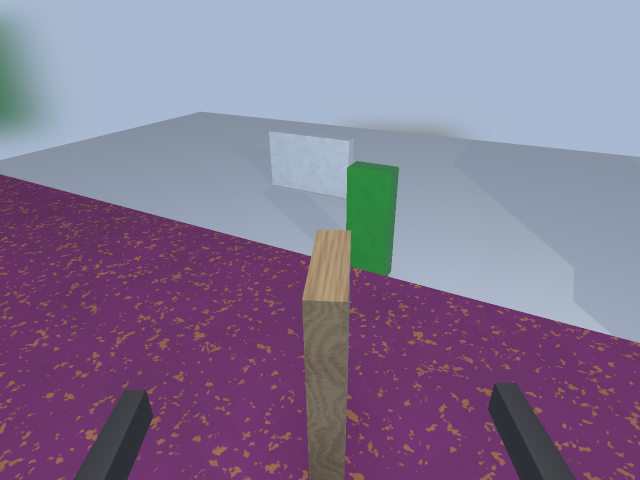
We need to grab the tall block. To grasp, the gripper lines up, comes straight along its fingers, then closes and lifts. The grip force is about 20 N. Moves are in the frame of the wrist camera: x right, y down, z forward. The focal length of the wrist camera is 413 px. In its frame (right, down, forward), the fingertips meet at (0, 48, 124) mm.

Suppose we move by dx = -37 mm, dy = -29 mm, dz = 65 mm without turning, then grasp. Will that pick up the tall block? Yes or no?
No

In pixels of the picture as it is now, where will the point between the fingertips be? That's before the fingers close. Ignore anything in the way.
(239, 280)

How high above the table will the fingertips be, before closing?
114 mm
